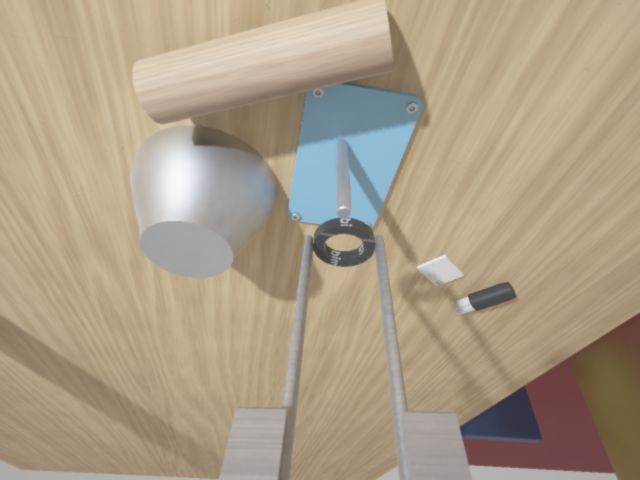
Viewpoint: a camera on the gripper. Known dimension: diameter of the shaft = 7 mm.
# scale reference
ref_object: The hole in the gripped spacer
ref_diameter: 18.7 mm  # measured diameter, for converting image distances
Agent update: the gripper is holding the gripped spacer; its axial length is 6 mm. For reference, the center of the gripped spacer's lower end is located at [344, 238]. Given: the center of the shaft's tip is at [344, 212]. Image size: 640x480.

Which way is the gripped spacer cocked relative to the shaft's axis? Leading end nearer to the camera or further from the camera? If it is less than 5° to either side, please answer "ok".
ok
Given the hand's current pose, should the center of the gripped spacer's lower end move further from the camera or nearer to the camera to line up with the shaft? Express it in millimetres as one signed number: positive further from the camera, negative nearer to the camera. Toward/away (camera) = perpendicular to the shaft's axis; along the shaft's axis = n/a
-9.4
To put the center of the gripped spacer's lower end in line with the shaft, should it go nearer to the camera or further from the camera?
nearer
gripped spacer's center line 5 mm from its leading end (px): [343, 246]
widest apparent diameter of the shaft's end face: 13 px
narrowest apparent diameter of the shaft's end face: 9 px
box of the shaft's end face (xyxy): [337, 208, 350, 217]
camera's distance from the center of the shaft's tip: 18.2 cm
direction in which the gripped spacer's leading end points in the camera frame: [0.05, -0.75, 0.66]
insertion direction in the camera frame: [0.01, -0.76, 0.65]
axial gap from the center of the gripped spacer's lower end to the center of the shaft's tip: 7.6 mm
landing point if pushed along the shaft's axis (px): [343, 226]
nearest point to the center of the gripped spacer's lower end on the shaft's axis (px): [344, 224]
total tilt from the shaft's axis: 2°
